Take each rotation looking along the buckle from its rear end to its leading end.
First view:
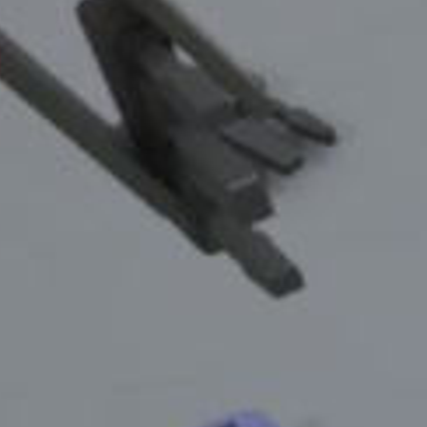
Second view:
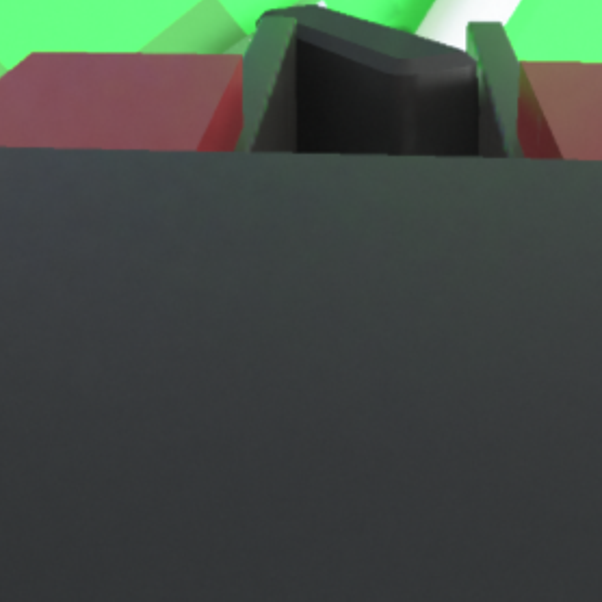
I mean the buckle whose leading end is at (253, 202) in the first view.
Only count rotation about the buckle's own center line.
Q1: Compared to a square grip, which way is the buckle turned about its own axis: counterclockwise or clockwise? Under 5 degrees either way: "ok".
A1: Counterclockwise
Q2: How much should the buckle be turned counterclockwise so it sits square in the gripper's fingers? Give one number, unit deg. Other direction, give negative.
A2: -24
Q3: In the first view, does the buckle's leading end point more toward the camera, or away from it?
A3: Toward
